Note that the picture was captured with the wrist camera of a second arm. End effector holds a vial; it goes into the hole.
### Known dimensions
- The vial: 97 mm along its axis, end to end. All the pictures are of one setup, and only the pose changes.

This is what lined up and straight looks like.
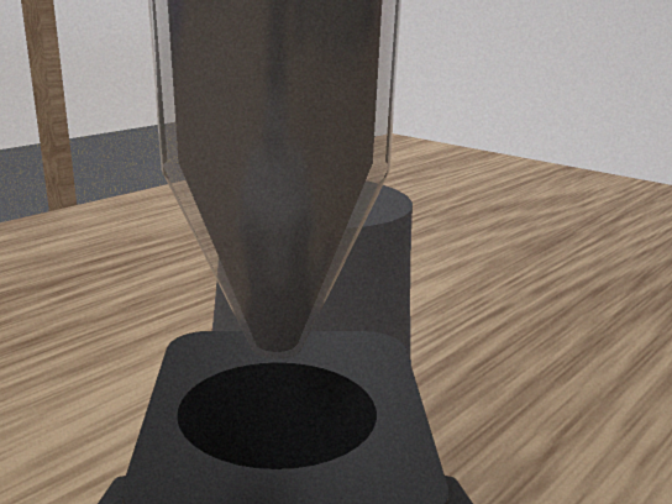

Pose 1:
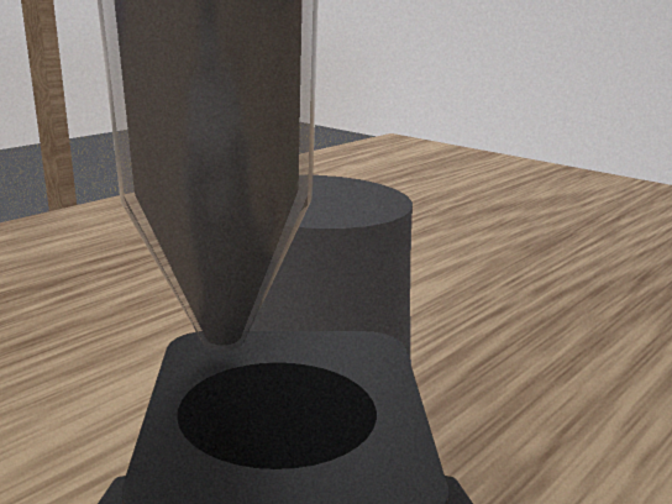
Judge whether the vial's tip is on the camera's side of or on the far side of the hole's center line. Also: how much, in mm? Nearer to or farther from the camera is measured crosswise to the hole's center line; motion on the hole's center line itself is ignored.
Far side, 17 mm
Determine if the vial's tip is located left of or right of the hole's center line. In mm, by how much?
Left, 8 mm
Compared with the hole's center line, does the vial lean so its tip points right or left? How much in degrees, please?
0°
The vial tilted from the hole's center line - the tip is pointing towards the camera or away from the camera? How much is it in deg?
Away, 4°
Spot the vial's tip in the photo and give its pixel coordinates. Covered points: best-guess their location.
[223, 340]
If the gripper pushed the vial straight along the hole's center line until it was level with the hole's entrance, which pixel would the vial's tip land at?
[224, 355]
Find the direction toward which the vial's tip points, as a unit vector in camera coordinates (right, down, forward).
[-0.01, 0.84, 0.55]

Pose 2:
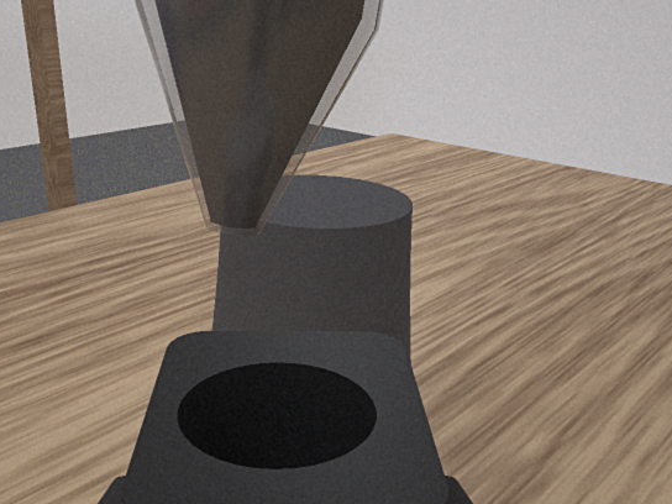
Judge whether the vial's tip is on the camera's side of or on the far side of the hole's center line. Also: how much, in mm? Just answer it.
0 mm
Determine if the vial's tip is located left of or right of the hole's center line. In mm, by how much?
Left, 5 mm
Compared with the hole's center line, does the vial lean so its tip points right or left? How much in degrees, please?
Left, 8°
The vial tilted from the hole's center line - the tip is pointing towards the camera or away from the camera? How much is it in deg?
Towards, 3°
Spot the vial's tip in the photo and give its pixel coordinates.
[232, 228]
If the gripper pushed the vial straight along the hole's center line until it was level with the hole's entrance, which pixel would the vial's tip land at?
[239, 411]
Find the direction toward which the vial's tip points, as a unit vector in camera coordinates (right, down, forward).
[-0.14, 0.90, 0.42]

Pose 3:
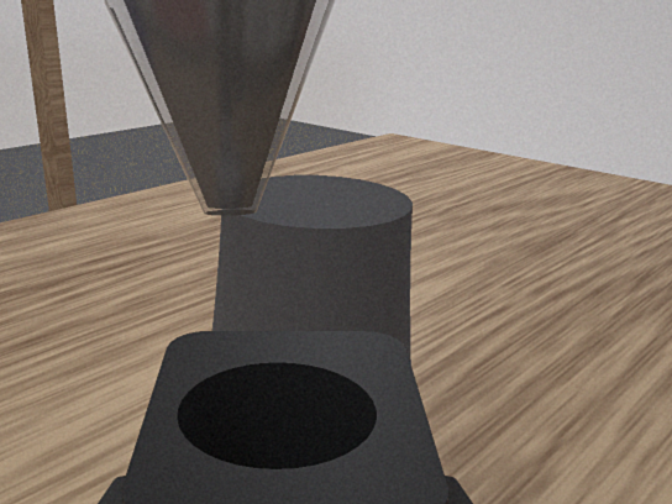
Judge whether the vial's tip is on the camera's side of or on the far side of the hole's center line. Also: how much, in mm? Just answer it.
Far side, 4 mm
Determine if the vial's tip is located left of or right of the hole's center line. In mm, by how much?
Left, 6 mm
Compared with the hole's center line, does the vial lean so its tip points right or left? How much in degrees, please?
Right, 1°
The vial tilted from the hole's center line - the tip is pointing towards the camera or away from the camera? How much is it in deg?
Towards, 10°
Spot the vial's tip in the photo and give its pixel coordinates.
[230, 212]
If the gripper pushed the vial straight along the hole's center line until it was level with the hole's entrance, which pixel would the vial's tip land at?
[236, 394]
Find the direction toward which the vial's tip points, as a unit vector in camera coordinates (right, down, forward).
[0.02, 0.95, 0.32]

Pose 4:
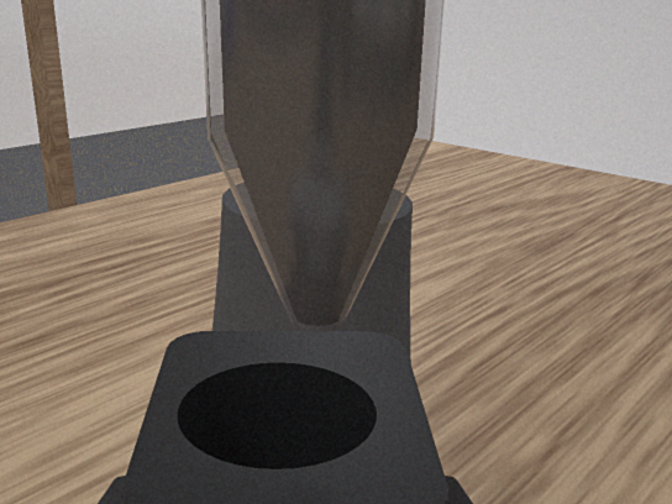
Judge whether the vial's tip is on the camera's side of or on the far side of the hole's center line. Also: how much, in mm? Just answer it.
Far side, 1 mm
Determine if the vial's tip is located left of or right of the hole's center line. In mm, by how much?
Right, 5 mm
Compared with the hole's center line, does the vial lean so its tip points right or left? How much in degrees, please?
0°
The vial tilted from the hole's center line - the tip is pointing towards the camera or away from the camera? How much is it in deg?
Towards, 4°
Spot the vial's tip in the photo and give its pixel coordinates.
[317, 323]
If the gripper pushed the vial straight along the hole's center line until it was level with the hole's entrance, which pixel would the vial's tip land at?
[315, 406]
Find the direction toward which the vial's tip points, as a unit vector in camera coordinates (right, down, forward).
[0.01, 0.91, 0.42]

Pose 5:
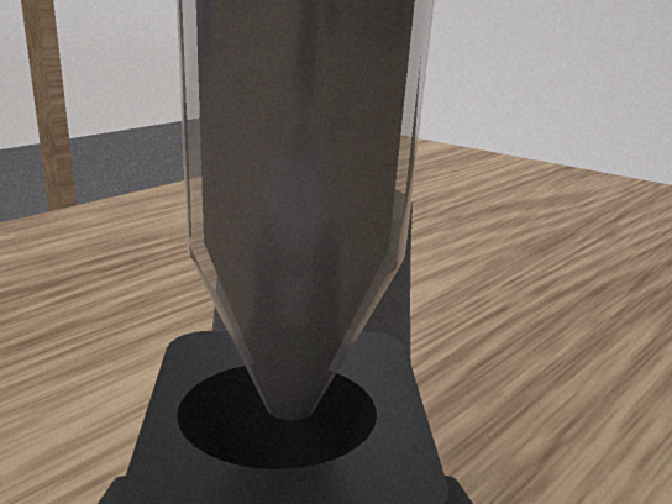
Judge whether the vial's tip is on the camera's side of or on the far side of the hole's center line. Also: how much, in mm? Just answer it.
0 mm
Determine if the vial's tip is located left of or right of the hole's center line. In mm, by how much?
Right, 2 mm
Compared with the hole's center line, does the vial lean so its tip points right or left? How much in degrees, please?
Left, 1°
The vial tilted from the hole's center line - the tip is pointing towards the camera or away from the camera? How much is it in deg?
Away, 2°
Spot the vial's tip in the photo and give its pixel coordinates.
[290, 406]
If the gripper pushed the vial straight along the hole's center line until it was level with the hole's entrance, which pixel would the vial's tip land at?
[290, 408]
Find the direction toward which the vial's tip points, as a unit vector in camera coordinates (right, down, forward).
[-0.03, 0.86, 0.52]

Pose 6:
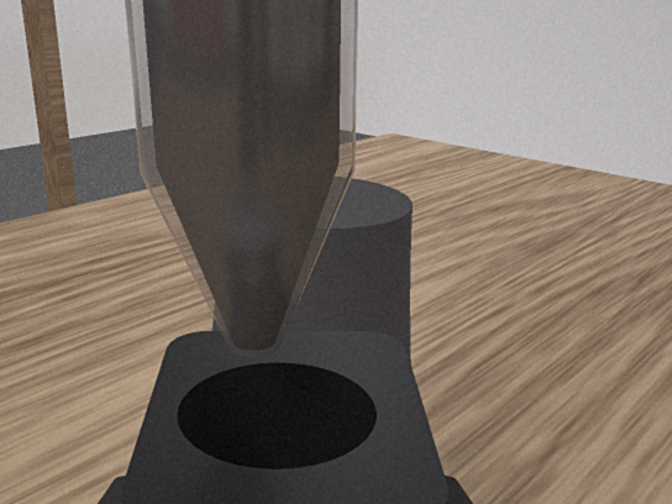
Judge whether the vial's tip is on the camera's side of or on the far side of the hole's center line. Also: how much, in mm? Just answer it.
Far side, 3 mm
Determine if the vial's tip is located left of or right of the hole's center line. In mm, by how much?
Left, 3 mm
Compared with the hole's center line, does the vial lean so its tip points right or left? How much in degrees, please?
Right, 1°
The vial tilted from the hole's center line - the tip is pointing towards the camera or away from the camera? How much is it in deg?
Towards, 6°
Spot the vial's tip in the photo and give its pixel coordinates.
[254, 348]
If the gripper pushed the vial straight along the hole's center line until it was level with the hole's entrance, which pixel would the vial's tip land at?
[255, 399]
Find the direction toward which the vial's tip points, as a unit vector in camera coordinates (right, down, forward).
[0.02, 0.92, 0.39]

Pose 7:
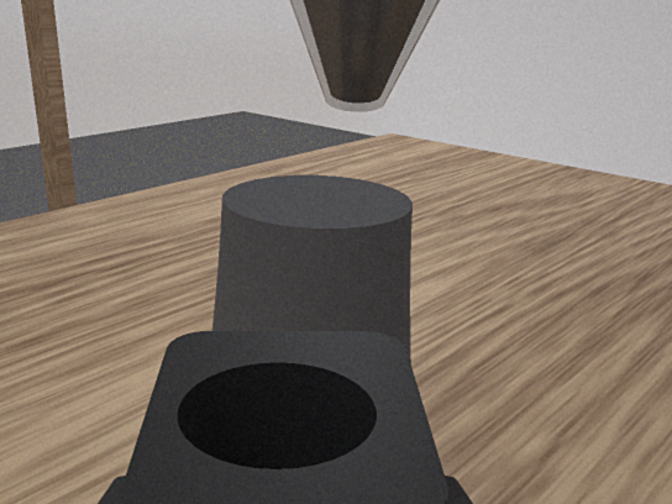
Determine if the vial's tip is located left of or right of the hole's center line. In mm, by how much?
Right, 9 mm
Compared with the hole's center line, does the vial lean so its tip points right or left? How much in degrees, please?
Left, 1°
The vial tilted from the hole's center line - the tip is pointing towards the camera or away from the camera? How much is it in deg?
Away, 10°
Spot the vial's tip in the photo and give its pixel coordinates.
[355, 101]
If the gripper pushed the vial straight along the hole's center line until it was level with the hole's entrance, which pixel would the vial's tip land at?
[341, 410]
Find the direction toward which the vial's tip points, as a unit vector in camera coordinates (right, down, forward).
[-0.02, 0.77, 0.64]
